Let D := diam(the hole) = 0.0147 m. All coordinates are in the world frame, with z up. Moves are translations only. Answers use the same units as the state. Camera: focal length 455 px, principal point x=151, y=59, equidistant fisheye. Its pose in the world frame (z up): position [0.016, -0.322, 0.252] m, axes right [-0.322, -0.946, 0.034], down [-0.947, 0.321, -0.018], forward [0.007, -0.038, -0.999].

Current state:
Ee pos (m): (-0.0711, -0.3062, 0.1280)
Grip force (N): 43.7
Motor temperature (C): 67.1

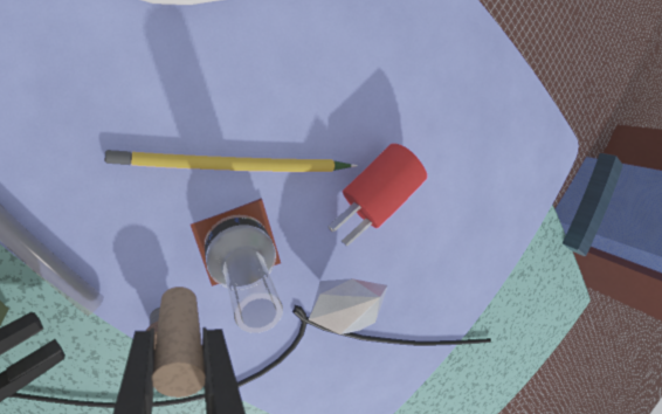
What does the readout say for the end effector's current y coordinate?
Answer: -0.3062 m
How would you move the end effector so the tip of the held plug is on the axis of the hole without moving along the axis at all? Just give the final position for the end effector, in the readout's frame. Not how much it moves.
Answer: (-0.0939, -0.3322, 0.1303)
